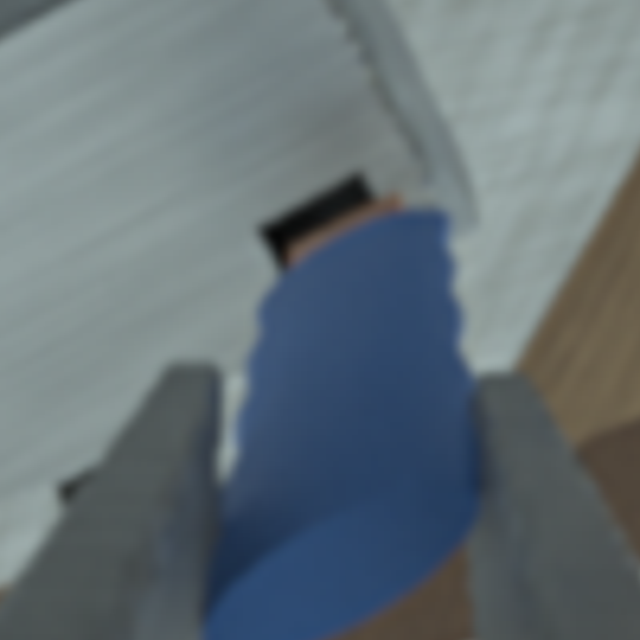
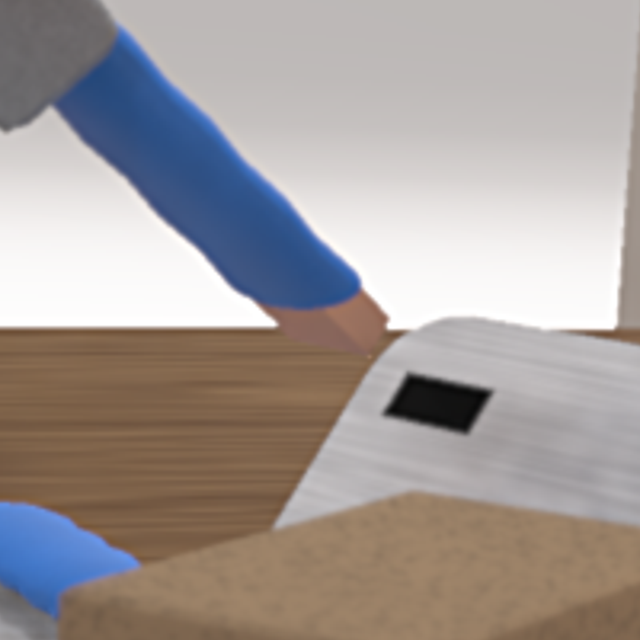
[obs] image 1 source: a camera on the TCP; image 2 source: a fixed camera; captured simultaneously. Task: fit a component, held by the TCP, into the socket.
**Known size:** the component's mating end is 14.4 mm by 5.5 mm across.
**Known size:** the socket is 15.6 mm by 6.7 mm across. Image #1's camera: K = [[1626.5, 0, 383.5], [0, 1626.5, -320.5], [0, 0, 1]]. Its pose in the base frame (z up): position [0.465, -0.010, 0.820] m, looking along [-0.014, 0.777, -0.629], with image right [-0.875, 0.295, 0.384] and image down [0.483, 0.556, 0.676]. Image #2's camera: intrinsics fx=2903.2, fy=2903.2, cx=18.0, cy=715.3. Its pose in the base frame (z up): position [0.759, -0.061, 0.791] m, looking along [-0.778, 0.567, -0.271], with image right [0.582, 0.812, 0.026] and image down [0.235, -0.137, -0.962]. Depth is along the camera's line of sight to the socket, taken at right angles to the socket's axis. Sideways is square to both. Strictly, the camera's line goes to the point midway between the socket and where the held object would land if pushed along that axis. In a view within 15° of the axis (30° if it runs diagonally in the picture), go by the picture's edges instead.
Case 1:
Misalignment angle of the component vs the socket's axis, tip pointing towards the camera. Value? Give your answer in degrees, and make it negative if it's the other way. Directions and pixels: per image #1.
0

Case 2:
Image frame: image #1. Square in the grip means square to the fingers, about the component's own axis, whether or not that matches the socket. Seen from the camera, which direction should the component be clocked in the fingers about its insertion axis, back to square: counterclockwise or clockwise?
clockwise

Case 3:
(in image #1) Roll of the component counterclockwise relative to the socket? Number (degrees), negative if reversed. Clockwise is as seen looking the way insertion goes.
0

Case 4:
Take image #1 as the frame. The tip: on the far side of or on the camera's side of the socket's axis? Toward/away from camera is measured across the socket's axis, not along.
camera's side
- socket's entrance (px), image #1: [320, 221]
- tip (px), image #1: [355, 237]
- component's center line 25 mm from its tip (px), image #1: [352, 314]
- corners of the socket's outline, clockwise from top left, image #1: [254, 228], [361, 169], [386, 215], [280, 274]
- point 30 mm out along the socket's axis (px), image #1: [310, 306]
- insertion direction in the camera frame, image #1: [0.00, 0.02, 1.00]
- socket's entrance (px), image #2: [437, 403]
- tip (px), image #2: [342, 330]
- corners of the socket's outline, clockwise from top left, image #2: [407, 371], [495, 389], [468, 435], [380, 415]
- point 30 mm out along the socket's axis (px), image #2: [299, 261]
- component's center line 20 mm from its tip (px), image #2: [247, 233]
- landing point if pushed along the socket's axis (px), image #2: [407, 396]
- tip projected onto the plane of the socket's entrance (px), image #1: [356, 201]
